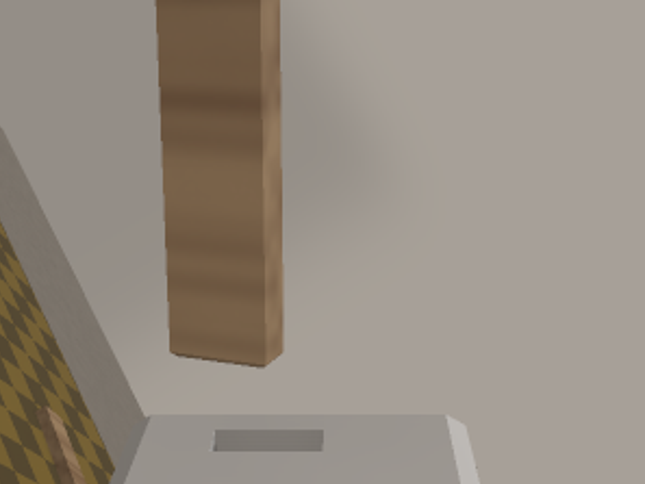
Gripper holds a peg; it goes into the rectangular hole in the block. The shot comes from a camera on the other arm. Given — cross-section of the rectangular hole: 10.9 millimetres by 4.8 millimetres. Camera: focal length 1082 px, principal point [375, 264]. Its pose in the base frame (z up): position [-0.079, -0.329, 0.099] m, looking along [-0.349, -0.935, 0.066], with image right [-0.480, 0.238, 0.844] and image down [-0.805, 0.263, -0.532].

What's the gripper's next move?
Tilt the peg's rear end 2° toward the camera, pivoting on its leading end. Twist it 21° counterclockwise, as seen from its rear end. Shift the peg 3.7 mm right. Then push it straight in.

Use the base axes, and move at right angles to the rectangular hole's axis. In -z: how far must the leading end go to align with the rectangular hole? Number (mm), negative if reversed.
-3.2

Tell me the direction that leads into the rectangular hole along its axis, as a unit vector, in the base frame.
[-0.87, -0.03, -0.50]

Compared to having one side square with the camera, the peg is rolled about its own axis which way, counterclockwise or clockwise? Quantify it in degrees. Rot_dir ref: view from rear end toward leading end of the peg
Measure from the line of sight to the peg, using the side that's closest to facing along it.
27° clockwise

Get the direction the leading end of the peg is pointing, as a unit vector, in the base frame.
[-0.86, 0.01, -0.51]

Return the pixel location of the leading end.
[227, 357]

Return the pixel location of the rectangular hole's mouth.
[267, 440]

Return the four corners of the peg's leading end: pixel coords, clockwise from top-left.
[177, 356], [192, 346], [276, 358], [263, 368]

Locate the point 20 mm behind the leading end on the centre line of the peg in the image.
[221, 150]

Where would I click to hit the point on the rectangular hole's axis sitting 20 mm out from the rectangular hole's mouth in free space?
[264, 245]

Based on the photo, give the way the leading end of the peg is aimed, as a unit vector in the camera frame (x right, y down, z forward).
[-0.01, 0.97, 0.26]

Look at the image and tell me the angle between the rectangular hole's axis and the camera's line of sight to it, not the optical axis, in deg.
64

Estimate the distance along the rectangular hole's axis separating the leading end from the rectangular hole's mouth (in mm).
8.8

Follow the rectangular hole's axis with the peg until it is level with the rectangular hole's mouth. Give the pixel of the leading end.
[229, 440]

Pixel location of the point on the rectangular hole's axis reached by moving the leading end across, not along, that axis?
[266, 357]

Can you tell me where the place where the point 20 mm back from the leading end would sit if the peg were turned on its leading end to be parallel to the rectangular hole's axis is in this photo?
[220, 151]
